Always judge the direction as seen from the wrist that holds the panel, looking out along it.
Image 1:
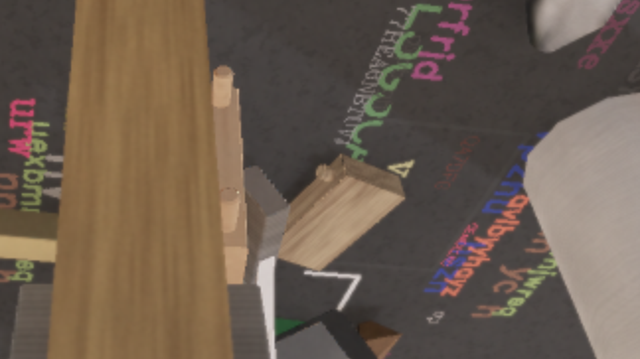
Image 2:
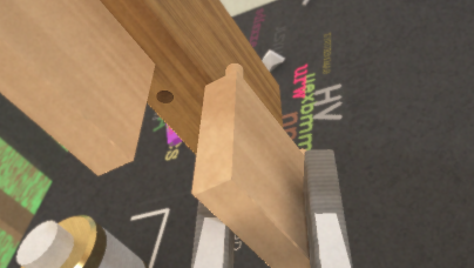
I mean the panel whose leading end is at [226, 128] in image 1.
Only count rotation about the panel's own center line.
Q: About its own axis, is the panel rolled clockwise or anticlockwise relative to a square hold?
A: Anticlockwise
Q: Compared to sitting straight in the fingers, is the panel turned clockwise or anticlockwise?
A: Anticlockwise
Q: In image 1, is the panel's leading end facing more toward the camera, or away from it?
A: Toward
